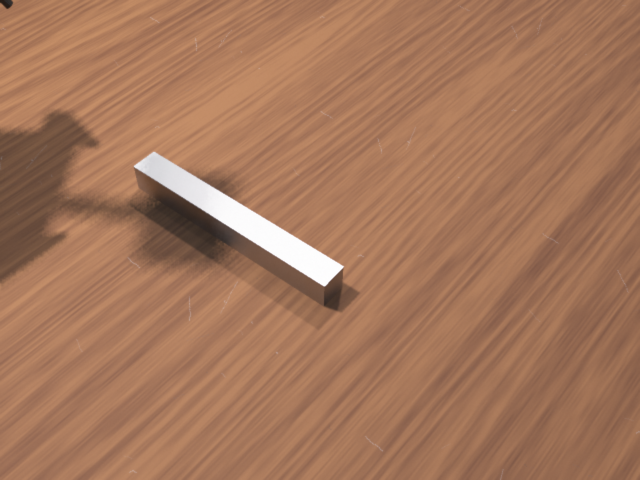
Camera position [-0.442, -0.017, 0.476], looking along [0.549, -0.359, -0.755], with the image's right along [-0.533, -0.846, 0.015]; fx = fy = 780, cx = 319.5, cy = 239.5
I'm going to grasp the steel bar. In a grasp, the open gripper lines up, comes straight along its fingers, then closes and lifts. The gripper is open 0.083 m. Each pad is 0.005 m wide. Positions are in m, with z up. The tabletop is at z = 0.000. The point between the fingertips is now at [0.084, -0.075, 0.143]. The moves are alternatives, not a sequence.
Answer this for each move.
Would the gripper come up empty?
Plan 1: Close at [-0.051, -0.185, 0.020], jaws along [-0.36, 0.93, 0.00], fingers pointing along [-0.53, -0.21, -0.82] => No
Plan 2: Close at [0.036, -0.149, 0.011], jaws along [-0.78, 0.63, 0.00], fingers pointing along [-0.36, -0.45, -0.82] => Yes
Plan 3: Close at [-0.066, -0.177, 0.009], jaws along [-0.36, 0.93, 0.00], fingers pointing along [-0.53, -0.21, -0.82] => No
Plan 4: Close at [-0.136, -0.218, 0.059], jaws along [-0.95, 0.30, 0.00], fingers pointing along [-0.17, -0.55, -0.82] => Yes
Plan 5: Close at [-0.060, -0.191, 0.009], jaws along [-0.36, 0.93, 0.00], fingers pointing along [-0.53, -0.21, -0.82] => No
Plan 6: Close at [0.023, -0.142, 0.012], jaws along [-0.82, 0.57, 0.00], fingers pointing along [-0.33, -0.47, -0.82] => Yes
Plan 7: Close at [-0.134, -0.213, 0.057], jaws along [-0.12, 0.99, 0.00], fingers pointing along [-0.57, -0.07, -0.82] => Yes
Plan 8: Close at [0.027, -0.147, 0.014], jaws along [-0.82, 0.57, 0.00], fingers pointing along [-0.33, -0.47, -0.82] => Yes
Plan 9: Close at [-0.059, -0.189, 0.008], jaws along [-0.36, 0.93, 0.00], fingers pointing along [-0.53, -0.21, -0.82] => No
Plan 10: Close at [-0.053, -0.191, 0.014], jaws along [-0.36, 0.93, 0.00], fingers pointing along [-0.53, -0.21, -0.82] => No
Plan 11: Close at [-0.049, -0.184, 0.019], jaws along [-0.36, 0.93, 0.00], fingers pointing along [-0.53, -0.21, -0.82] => No
